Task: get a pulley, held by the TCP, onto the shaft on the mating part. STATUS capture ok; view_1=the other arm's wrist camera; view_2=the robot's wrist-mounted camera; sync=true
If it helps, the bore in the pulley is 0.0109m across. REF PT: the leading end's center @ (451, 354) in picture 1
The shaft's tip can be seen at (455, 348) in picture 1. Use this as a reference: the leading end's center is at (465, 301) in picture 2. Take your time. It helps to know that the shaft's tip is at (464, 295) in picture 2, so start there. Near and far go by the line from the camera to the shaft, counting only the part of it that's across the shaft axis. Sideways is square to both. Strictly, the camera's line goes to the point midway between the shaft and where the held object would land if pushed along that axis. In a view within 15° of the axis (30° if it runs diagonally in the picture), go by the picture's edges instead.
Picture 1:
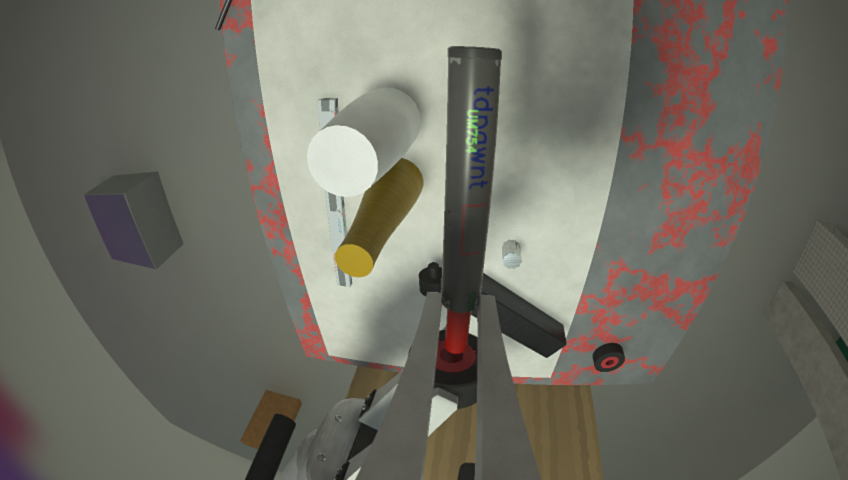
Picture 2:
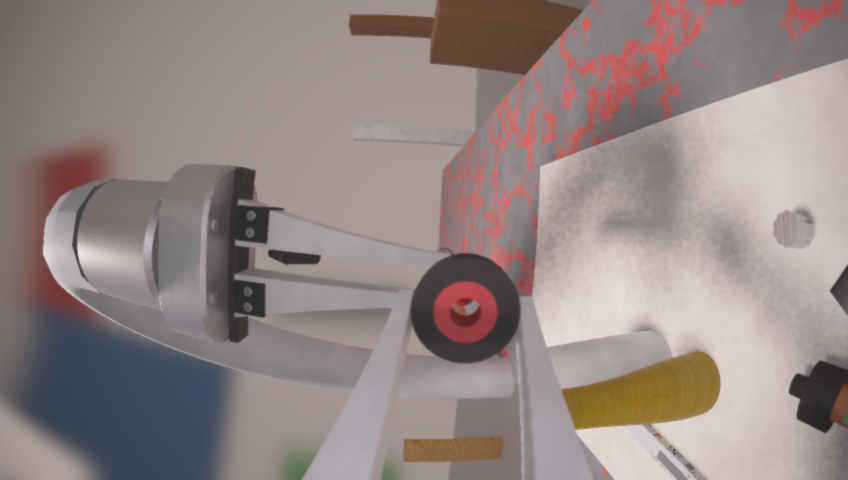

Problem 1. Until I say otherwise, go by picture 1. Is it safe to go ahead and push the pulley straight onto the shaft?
No. Swing the pulley's rear end 7° away from the camera, pivoting on its leading end. Shift the pulley 2 mm right. Then guide it straight on.
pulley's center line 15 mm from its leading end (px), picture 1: (449, 377)
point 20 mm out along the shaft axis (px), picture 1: (452, 375)
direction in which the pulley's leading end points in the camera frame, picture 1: [0.02, -0.92, -0.40]
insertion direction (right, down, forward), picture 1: [0.00, -0.86, -0.51]
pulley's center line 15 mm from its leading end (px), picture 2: (465, 312)
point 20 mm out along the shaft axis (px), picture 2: (472, 308)
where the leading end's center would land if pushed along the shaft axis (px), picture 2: (463, 299)
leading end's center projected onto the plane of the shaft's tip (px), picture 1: (452, 348)
